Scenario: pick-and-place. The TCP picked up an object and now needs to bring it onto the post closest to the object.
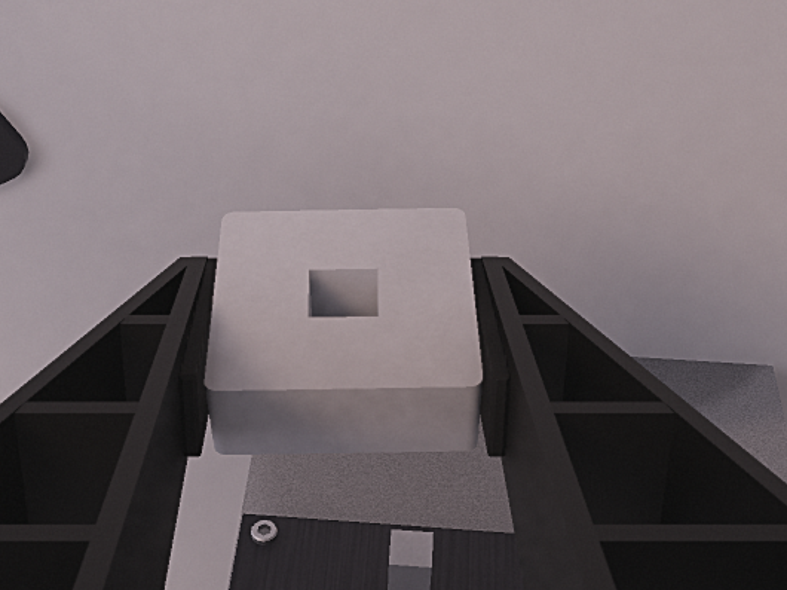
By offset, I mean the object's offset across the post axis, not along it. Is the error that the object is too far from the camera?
Yes
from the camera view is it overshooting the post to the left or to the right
to the left
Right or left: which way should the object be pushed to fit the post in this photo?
It should be pushed to the right.
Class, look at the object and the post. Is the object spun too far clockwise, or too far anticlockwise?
anticlockwise
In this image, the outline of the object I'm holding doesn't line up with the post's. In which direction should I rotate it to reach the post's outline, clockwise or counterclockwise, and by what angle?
Clockwise, 5°.
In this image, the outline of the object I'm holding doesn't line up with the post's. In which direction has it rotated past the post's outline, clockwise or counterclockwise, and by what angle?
Counterclockwise, 5°.
